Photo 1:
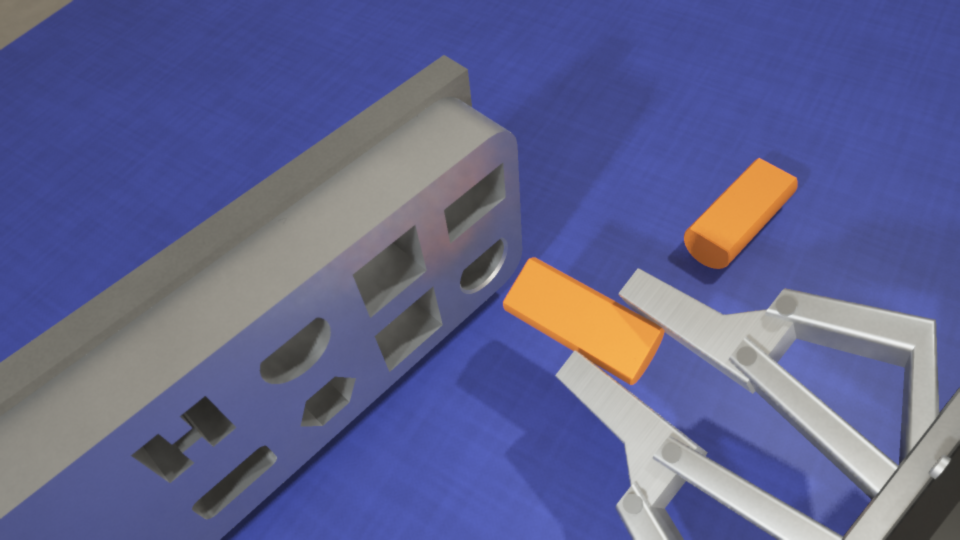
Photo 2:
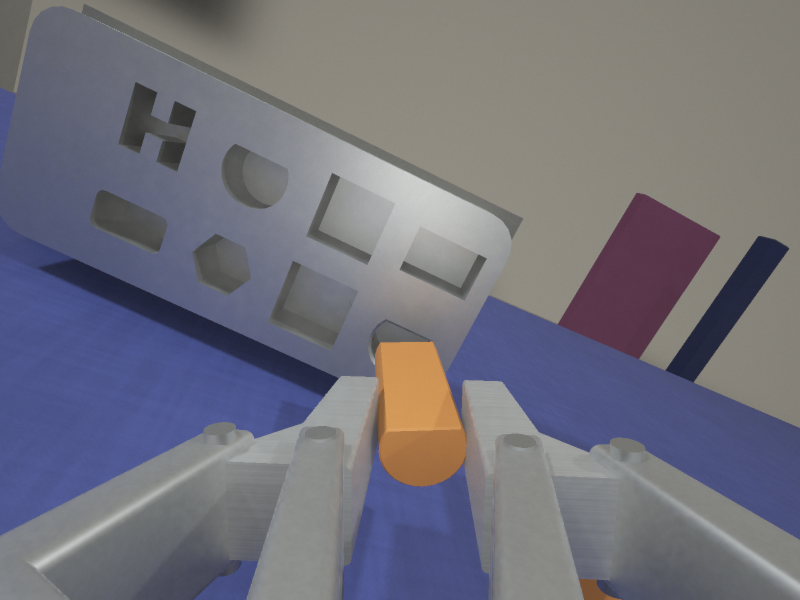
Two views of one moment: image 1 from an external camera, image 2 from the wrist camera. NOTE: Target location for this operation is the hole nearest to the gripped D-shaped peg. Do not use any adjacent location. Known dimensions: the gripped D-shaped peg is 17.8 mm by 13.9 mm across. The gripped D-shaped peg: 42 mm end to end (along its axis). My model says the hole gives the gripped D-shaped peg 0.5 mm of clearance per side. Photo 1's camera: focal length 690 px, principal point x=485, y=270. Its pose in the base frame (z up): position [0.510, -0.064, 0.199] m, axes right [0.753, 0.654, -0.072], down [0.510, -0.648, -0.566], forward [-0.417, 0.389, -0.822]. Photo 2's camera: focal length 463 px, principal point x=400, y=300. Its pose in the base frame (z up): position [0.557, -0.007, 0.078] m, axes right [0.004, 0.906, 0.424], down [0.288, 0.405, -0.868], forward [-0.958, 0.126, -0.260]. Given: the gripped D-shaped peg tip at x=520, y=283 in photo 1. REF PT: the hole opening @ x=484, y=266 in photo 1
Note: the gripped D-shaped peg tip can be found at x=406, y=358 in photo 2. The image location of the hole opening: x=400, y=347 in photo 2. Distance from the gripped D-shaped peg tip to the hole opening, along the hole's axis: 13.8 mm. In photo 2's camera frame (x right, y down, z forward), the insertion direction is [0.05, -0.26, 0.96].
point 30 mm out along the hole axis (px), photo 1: x=559, y=323
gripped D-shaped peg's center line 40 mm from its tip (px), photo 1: x=641, y=353
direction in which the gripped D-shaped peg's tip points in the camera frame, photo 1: [-0.80, -0.46, 0.39]
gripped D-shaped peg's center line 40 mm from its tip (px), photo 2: x=422, y=444
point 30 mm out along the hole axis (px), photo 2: x=394, y=390
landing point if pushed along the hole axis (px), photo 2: x=408, y=341
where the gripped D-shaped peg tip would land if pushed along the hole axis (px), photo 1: x=486, y=258
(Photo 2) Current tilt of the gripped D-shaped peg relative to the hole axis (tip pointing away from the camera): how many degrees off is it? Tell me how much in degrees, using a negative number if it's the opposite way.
-2
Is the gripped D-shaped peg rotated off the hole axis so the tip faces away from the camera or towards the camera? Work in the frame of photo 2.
towards
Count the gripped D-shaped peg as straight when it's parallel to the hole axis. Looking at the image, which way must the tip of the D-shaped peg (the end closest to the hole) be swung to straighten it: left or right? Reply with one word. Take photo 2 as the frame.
right
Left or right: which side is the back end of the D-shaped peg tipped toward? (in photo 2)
Right
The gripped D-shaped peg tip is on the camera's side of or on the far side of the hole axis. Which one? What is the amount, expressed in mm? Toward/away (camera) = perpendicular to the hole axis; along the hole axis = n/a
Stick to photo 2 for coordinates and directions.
camera's side, 2.5 mm
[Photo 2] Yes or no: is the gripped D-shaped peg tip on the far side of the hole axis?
no
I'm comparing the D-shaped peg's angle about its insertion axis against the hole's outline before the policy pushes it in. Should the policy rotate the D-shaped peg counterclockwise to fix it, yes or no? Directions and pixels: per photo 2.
No.
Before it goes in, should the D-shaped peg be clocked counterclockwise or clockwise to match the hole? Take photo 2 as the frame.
clockwise
